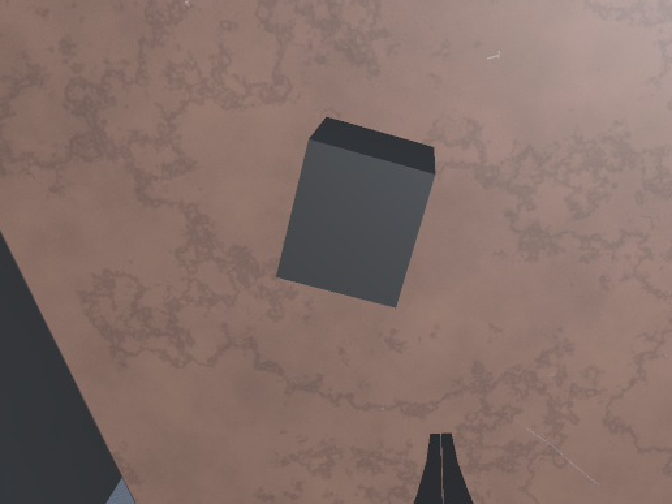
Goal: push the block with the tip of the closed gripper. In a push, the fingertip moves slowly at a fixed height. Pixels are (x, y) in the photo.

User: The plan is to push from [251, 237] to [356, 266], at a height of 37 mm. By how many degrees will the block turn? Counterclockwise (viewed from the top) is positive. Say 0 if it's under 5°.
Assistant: 39
